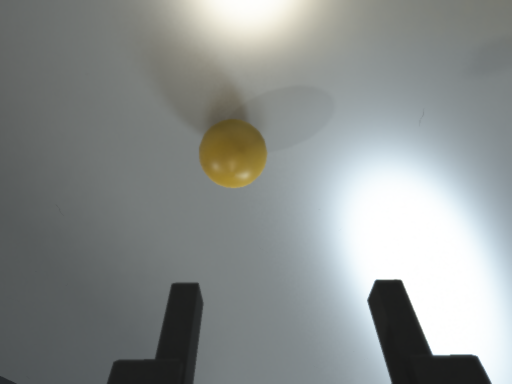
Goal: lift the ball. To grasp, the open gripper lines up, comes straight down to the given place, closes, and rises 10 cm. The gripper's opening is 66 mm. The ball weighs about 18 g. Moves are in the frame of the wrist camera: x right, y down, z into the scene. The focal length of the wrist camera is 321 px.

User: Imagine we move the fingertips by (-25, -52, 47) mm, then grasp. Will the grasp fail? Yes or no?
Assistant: Yes

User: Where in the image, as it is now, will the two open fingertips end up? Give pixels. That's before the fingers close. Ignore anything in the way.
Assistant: (170, 167) and (293, 165)

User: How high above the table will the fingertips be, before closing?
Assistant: 31 mm

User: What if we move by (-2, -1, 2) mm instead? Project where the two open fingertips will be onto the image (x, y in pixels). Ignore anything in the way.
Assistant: (196, 286) and (361, 283)

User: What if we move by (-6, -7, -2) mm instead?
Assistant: (185, 275) and (357, 272)

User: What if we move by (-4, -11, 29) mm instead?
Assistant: (203, 249) and (339, 246)

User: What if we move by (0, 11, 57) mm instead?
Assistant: (218, 280) and (334, 278)

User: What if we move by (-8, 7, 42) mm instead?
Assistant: (199, 279) and (325, 277)

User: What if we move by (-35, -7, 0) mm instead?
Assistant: (113, 273) and (281, 270)

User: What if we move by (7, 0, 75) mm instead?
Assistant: (232, 254) and (338, 252)

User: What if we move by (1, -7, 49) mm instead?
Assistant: (219, 249) and (340, 247)
